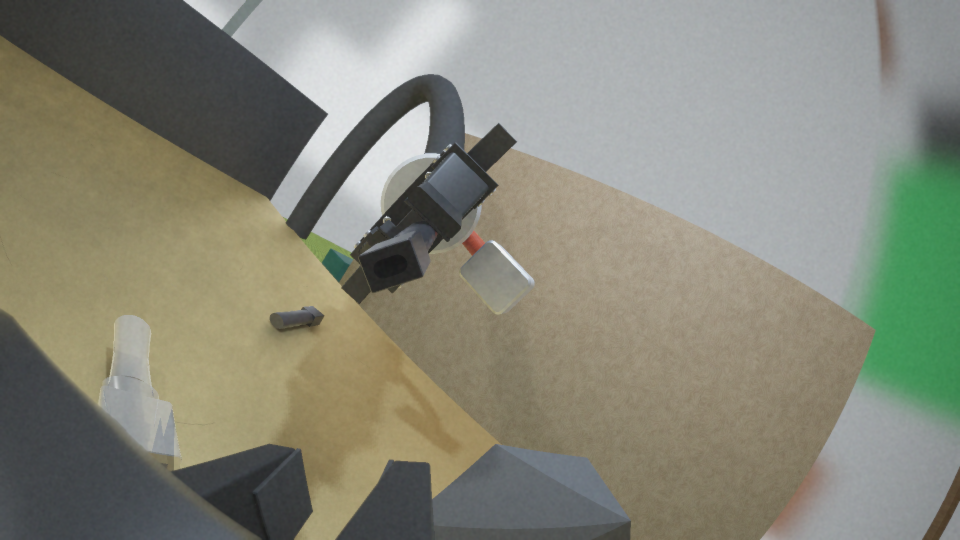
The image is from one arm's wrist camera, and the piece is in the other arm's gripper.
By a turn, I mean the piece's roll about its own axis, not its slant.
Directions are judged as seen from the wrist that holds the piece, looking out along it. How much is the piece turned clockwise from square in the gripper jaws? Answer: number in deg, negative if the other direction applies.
-27

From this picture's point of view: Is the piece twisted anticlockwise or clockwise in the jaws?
Clockwise
